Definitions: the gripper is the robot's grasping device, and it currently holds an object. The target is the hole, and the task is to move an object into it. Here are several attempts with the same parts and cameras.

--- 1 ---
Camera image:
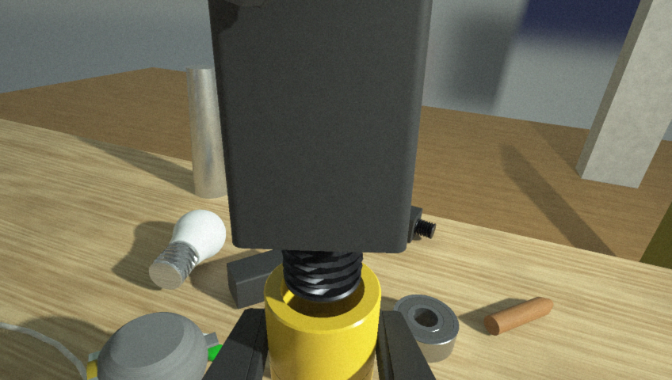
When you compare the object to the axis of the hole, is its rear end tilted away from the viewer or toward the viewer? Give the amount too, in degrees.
0 degrees

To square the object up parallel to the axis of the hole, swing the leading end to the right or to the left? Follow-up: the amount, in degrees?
0 degrees

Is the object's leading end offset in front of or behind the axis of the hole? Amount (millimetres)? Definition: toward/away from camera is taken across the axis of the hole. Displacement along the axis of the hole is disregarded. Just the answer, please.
0 mm
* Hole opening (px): x=322, y=285
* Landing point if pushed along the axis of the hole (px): x=322, y=285
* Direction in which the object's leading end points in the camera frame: [-0.02, 0.89, 0.46]

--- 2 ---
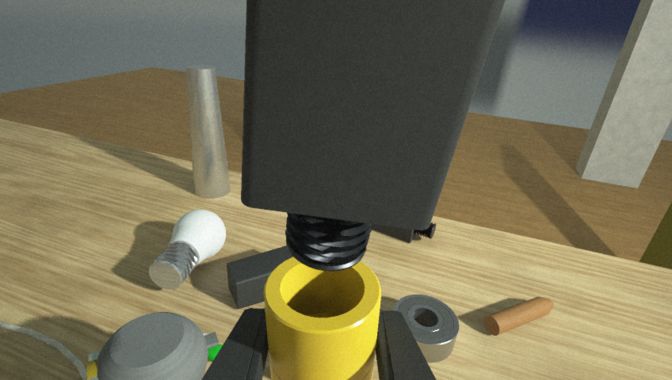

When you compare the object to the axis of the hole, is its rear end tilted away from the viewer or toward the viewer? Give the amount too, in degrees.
Toward, 7 degrees

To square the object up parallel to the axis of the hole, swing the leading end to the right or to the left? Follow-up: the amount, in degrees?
Right, 7 degrees

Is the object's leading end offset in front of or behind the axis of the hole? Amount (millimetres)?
0 mm
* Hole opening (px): x=322, y=285
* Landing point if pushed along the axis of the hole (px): x=325, y=286
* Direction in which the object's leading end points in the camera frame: [-0.14, 0.82, 0.55]

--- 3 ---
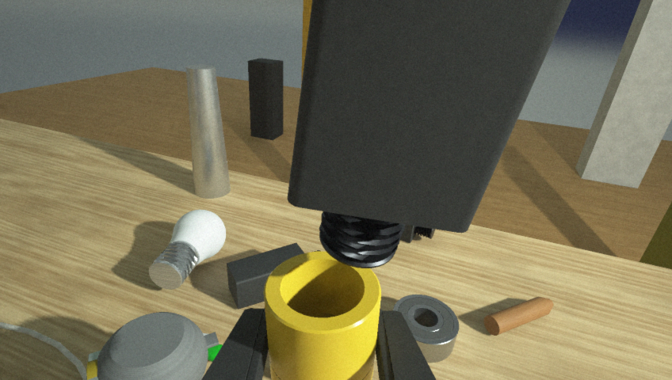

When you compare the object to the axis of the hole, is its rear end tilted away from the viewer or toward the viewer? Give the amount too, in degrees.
Toward, 8 degrees

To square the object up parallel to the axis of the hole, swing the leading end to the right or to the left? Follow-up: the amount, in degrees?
Right, 8 degrees

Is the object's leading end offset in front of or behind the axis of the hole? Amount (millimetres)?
Behind, 2 mm
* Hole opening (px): x=322, y=285
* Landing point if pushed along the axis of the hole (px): x=355, y=280
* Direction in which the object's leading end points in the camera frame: [-0.15, 0.81, 0.57]

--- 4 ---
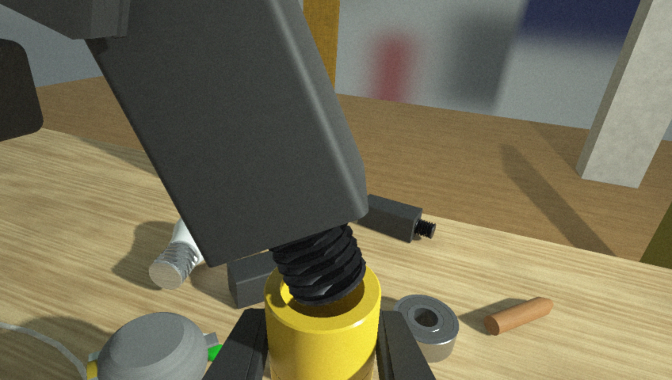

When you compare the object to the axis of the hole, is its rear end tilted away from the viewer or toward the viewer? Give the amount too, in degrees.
Away, 8 degrees

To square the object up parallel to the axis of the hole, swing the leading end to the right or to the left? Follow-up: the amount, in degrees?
Left, 22 degrees

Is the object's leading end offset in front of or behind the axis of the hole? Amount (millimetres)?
In front, 2 mm
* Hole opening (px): x=322, y=285
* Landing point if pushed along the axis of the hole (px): x=329, y=293
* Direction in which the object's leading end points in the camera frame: [0.37, 0.88, 0.31]

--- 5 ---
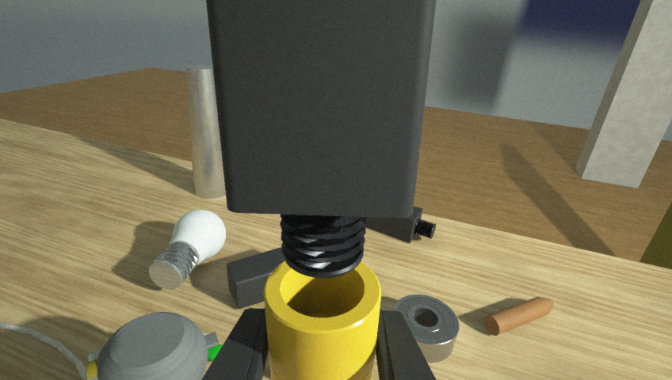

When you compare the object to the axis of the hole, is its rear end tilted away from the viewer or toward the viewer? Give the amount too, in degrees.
0 degrees

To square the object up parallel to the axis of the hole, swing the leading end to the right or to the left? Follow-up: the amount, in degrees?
0 degrees

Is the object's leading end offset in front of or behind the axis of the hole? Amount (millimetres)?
In front, 1 mm
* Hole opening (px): x=322, y=285
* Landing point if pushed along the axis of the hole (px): x=322, y=287
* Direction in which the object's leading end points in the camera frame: [-0.02, 0.89, 0.45]

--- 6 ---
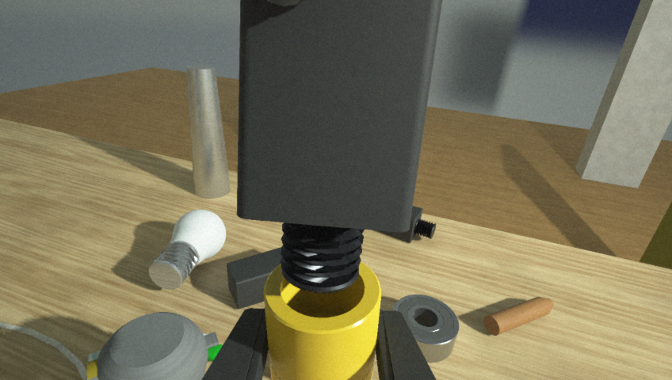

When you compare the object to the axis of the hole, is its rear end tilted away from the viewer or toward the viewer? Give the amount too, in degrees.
Away, 7 degrees

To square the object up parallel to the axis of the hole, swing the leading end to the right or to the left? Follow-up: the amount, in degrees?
Right, 4 degrees

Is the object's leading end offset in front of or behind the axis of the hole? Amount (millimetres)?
0 mm
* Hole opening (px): x=322, y=285
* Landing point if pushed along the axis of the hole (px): x=319, y=285
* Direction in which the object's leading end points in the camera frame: [-0.08, 0.94, 0.34]

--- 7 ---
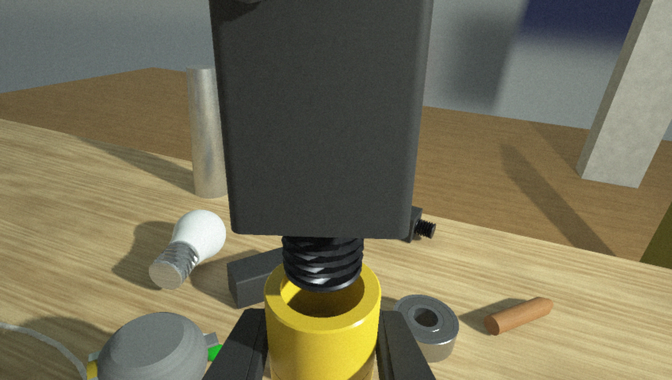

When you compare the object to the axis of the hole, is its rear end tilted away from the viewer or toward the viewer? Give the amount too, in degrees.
0 degrees

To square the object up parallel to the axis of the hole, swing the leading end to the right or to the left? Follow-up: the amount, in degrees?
0 degrees

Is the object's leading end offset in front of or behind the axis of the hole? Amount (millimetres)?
0 mm
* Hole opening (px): x=322, y=285
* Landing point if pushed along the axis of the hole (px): x=322, y=285
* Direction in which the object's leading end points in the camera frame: [-0.02, 0.89, 0.45]

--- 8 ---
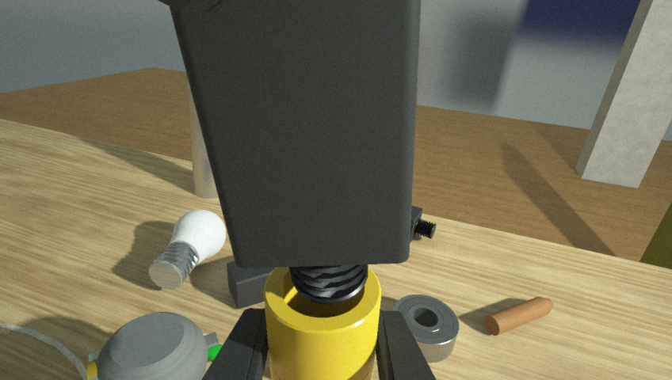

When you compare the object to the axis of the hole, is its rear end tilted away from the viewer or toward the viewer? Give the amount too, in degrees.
Toward, 7 degrees

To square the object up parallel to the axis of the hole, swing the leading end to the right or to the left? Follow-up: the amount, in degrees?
Left, 5 degrees

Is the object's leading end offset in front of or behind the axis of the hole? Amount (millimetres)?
Behind, 1 mm
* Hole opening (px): x=322, y=285
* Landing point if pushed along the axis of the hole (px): x=329, y=282
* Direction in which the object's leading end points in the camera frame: [0.06, 0.83, 0.56]
